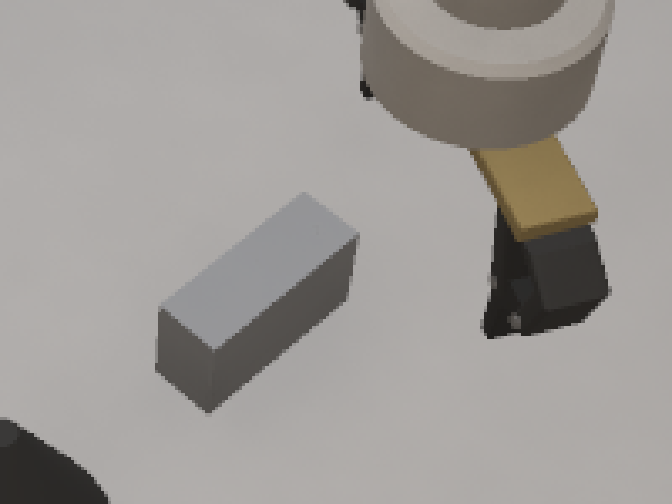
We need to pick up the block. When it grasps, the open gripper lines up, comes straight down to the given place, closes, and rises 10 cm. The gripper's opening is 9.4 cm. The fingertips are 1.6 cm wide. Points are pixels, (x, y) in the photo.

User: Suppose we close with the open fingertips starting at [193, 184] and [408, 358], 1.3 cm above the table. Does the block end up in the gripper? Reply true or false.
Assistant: true
